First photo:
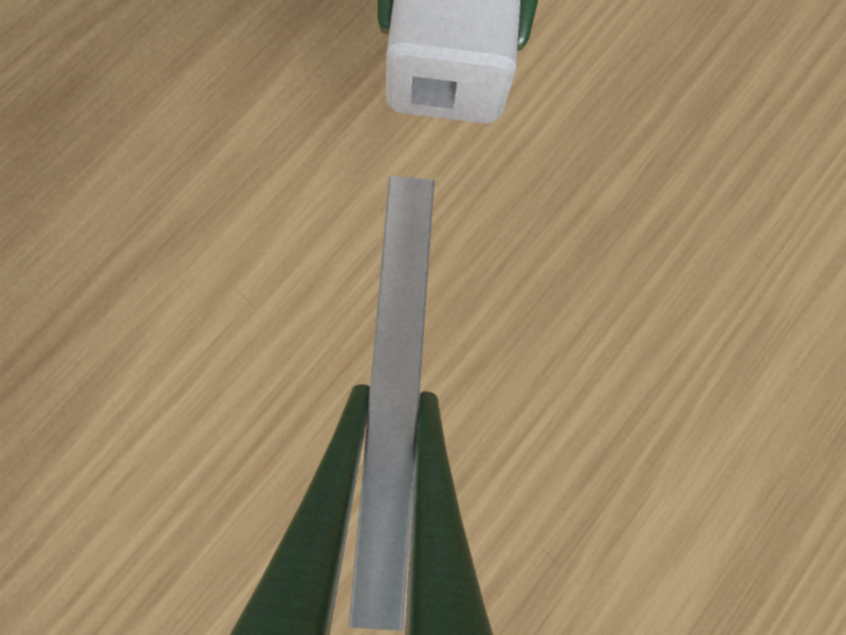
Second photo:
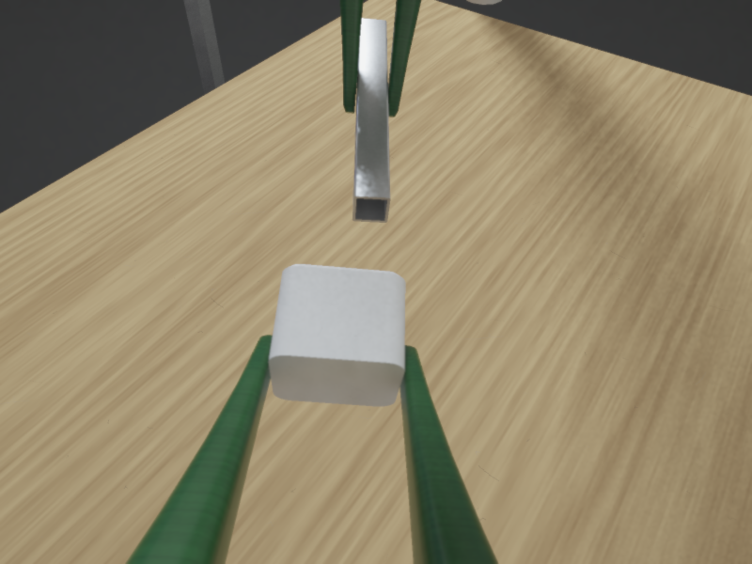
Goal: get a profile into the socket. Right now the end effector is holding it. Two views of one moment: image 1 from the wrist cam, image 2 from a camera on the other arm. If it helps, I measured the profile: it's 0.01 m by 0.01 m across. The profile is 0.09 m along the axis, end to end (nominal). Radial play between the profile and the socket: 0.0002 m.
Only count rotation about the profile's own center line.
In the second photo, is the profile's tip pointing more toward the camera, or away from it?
toward
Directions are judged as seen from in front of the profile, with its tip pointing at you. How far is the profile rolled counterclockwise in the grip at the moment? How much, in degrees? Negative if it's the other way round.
1
